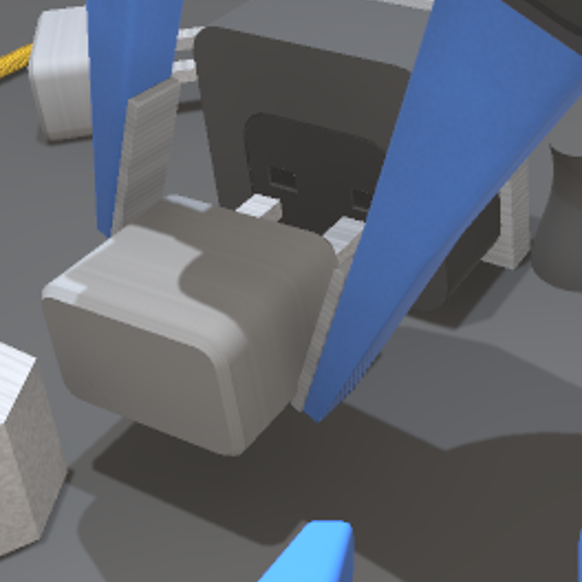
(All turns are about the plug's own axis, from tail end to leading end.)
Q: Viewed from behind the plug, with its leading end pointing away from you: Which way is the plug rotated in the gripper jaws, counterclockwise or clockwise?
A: counterclockwise
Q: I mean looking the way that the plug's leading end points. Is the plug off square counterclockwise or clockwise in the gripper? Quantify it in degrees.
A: counterclockwise, 24.5°
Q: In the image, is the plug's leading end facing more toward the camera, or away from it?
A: away
